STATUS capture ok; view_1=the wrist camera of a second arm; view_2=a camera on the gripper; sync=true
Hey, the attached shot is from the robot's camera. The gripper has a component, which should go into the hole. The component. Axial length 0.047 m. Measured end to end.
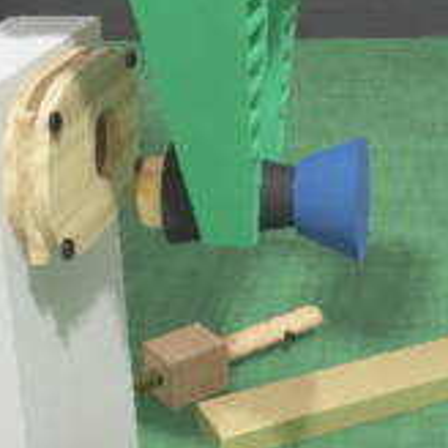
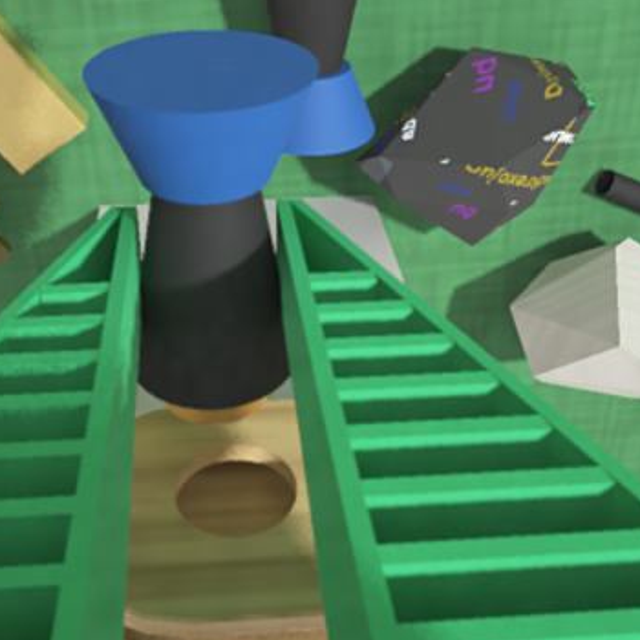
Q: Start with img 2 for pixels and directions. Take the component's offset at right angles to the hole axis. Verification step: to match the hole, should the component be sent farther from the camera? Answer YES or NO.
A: NO
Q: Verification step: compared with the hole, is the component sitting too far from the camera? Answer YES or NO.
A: YES
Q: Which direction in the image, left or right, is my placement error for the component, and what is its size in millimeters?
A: Left, 2 mm
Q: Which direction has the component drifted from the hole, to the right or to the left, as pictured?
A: It has drifted to the left.
